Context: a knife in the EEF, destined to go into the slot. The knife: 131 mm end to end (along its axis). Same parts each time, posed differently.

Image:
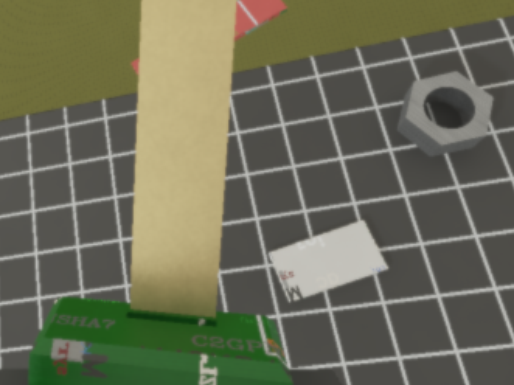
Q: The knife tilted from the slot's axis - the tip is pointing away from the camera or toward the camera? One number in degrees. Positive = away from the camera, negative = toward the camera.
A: 0
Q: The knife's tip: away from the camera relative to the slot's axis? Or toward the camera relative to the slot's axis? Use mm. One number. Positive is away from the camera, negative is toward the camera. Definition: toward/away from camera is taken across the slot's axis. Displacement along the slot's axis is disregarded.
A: +0.2
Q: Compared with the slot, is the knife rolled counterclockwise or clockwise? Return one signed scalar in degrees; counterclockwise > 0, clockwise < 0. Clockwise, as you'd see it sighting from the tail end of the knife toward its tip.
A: 0
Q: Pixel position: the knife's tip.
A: (172, 312)
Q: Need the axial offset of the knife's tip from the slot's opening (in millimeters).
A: 1.1 mm

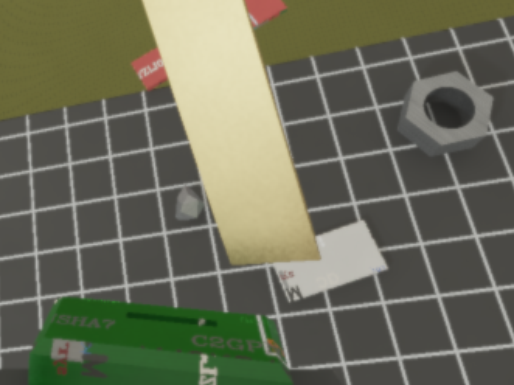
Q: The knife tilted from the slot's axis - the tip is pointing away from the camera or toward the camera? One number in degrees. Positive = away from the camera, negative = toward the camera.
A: +6
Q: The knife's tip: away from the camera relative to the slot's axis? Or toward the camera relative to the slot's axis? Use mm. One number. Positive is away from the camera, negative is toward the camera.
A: -1.0
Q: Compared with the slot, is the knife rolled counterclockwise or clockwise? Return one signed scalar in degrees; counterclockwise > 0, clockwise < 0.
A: -23
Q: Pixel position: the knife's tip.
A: (274, 261)
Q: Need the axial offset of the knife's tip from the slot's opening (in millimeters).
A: 12.2 mm

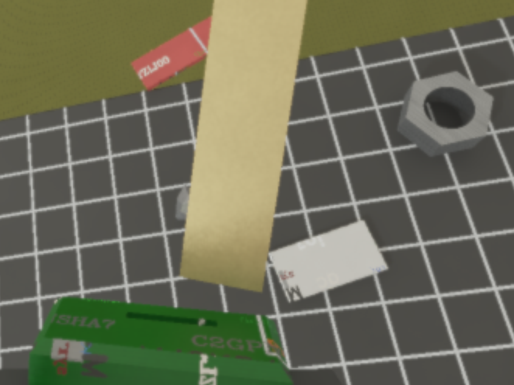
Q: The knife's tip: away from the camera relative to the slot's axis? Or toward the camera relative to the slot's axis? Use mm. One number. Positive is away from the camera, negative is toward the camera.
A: +6.3
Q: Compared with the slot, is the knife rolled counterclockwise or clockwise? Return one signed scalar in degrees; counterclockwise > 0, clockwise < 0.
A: -5
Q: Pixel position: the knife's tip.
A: (220, 283)
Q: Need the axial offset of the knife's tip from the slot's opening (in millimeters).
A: 4.2 mm

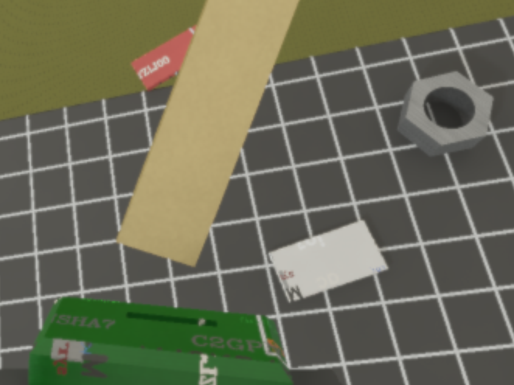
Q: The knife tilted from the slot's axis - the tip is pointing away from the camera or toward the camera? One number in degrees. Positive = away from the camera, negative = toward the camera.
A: -8
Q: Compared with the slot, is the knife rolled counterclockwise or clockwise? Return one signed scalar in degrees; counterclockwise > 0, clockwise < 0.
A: +18
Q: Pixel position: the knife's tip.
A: (155, 254)
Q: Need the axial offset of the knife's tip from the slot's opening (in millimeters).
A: 11.1 mm

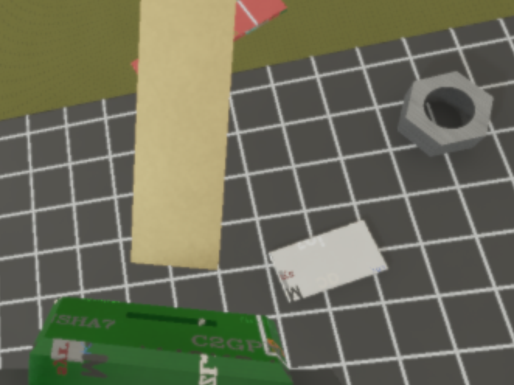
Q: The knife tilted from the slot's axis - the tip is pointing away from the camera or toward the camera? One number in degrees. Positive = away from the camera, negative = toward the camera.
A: 0
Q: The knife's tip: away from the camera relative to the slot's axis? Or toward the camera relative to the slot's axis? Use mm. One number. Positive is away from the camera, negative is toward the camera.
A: 0.0
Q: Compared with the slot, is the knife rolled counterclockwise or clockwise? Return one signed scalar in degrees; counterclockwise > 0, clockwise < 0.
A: 0
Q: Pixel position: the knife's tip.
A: (174, 265)
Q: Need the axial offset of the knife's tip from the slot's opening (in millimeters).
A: 9.3 mm

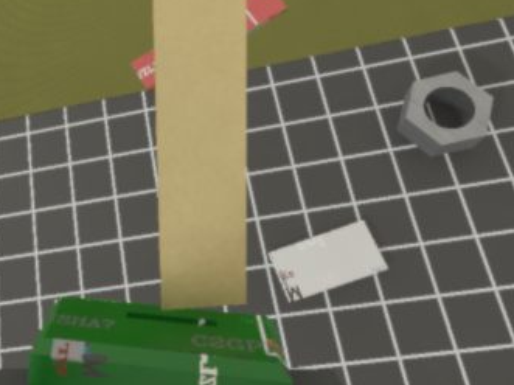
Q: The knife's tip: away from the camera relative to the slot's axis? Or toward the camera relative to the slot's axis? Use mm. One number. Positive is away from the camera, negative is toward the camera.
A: +1.1
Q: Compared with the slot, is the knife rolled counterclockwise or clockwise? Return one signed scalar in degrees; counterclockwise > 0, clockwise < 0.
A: +12
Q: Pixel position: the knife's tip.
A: (203, 306)
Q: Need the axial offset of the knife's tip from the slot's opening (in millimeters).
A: 2.3 mm

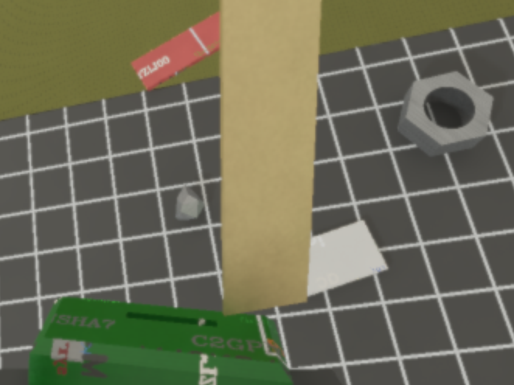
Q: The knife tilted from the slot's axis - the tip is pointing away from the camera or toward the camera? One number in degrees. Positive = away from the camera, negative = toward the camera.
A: +9
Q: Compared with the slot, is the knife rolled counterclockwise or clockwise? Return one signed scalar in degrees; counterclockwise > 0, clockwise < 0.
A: +18
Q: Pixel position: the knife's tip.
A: (265, 307)
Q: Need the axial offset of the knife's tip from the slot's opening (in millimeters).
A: 3.6 mm

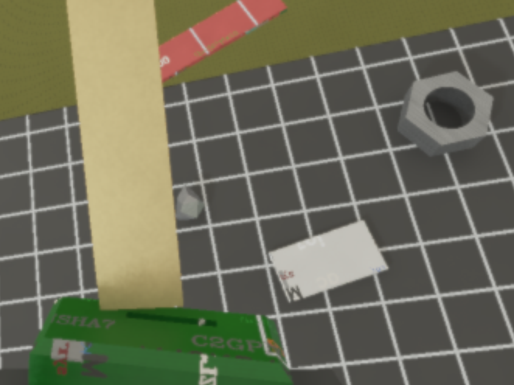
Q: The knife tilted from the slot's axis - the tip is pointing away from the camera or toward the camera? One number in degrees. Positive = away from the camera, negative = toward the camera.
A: -5
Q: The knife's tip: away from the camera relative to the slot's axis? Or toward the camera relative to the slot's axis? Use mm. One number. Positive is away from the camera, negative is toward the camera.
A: +0.8
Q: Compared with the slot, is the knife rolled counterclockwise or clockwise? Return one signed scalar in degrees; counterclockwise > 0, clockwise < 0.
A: 0
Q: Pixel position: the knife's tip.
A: (141, 307)
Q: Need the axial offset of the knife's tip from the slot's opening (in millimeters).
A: 1.2 mm
